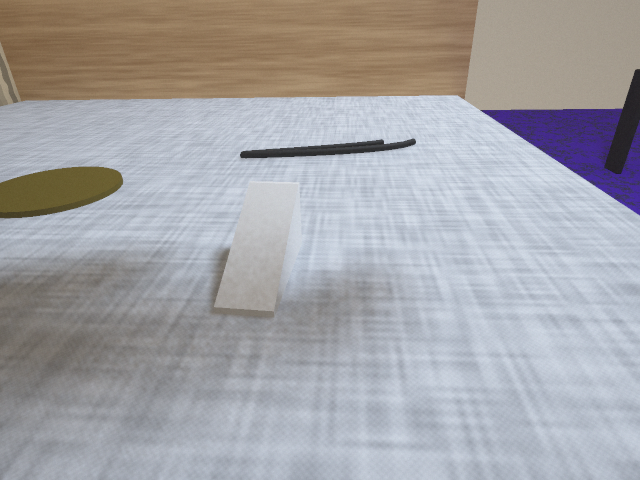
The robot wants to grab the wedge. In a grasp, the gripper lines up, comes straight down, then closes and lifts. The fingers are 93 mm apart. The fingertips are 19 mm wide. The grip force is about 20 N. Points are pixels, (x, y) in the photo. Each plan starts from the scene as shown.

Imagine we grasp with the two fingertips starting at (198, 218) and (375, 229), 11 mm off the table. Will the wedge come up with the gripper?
Yes.

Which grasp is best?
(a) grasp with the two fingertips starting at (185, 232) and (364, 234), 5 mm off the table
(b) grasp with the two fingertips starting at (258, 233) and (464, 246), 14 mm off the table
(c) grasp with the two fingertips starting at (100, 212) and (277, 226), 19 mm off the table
(a)

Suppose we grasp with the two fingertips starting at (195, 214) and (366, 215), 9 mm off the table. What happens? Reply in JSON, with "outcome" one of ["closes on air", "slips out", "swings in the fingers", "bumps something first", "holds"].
{"outcome": "closes on air"}

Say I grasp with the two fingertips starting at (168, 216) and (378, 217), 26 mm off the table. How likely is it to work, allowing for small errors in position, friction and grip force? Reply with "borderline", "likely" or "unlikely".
borderline
